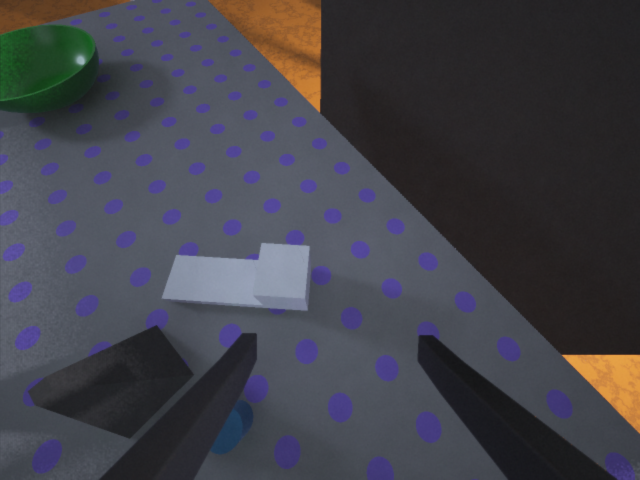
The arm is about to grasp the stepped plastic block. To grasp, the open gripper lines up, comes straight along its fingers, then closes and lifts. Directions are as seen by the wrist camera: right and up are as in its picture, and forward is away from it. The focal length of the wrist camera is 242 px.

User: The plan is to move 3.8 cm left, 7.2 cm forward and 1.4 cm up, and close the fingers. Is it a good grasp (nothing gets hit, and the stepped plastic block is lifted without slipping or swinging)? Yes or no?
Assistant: Yes

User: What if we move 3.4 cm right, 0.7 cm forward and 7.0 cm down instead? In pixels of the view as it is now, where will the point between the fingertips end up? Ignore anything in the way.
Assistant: [401, 473]

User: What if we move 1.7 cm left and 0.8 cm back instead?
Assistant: [303, 355]

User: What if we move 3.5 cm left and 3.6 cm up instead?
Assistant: [268, 276]

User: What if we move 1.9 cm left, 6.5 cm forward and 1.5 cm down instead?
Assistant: [307, 330]
